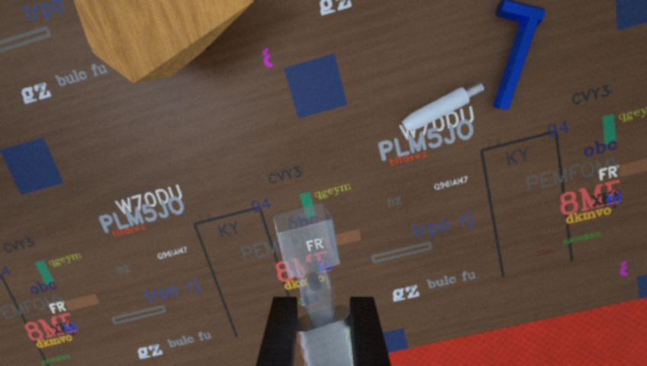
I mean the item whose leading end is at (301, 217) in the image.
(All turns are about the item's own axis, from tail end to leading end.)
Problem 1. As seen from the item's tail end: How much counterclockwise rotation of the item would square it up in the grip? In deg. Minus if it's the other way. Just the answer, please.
15
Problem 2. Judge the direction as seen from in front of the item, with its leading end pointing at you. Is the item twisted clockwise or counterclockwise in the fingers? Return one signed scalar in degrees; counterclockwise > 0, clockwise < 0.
15
